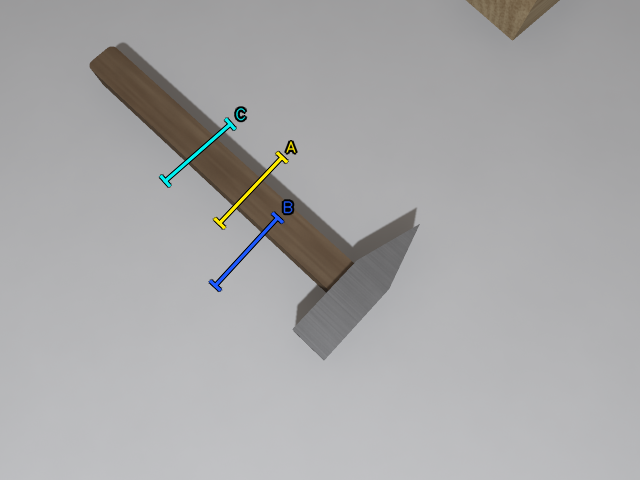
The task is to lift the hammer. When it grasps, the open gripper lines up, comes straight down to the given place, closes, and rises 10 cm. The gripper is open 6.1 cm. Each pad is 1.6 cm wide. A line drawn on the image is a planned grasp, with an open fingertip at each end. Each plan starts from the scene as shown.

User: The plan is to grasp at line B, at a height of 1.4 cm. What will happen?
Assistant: A finger hits the hammer on the way in.

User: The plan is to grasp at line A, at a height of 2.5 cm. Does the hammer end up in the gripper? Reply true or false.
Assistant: false
